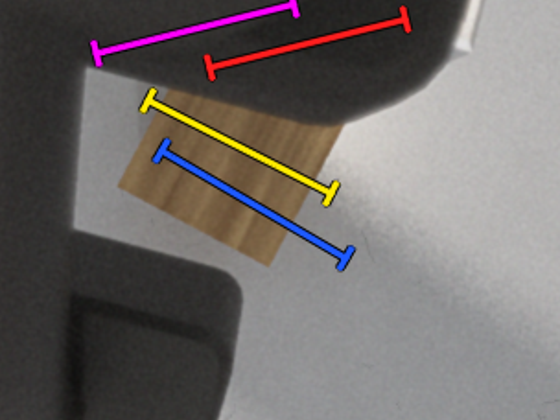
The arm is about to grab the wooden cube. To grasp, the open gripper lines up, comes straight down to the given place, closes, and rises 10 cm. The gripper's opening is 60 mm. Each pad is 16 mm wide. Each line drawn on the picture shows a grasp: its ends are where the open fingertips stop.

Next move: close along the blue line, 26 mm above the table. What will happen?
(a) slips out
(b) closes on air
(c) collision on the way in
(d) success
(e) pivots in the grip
c
